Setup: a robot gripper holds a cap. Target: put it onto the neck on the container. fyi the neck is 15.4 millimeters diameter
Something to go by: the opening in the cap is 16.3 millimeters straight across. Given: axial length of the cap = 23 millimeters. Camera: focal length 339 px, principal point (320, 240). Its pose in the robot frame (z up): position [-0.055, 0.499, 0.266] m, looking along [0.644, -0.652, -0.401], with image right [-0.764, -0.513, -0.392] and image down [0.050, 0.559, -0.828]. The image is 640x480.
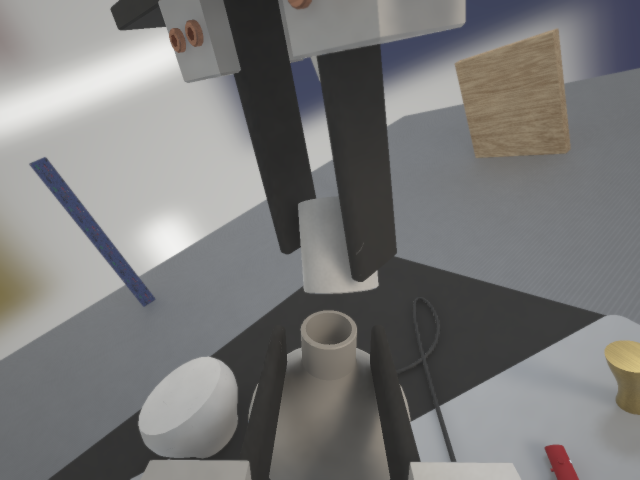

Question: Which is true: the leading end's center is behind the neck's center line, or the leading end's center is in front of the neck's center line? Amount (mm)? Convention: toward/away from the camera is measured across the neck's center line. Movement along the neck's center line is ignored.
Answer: Behind, 3.0 mm
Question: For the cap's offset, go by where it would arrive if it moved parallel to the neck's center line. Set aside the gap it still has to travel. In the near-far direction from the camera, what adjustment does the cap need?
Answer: Move it nearer the camera.
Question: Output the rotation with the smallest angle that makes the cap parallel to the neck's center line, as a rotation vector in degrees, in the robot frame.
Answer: [-21, -18, -11]
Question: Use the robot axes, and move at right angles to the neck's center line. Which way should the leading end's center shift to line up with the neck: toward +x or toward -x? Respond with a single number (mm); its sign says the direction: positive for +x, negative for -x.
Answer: 1.0
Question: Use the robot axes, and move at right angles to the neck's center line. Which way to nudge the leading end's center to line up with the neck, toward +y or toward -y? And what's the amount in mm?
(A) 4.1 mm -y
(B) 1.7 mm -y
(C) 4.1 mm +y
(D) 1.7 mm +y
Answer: C
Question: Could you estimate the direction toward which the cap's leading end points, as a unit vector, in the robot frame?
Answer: [-0.03, 0.54, -0.84]
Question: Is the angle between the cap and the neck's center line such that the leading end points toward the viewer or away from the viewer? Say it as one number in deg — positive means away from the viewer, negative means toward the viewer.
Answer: -29.3
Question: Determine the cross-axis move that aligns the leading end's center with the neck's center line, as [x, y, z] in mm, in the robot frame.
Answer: [1.0, 4.1, 1.2]
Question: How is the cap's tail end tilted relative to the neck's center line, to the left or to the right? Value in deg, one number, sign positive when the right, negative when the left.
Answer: -4.8
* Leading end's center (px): (340, 288)
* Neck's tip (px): (328, 327)
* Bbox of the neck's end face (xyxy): [300, 309, 357, 348]
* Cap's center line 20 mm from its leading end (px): (335, 214)
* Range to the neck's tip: 9.6 cm
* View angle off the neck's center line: 48.0°
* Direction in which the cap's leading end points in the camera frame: [0.07, 1.00, -0.04]
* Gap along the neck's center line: 10.9 mm
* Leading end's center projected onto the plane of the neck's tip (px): (340, 320)
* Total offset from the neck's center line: 4.4 mm
